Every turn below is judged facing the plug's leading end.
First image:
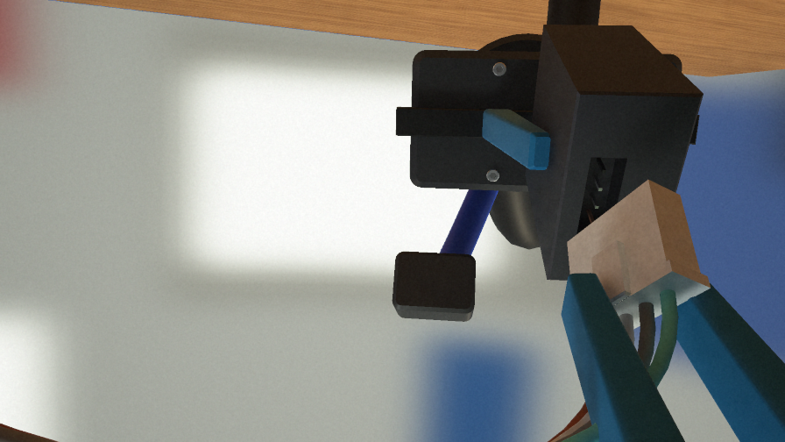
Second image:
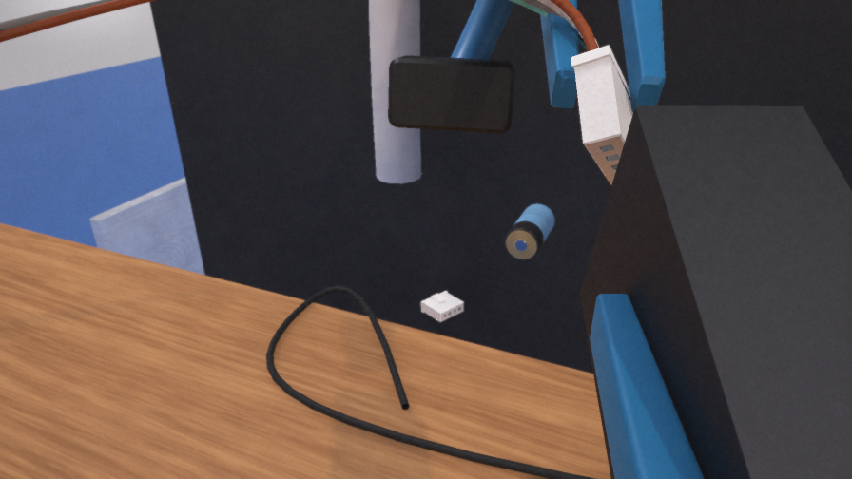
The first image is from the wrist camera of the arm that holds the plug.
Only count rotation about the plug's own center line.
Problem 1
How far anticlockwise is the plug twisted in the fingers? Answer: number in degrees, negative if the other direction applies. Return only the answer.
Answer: 26
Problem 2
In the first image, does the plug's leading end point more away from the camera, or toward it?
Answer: Away
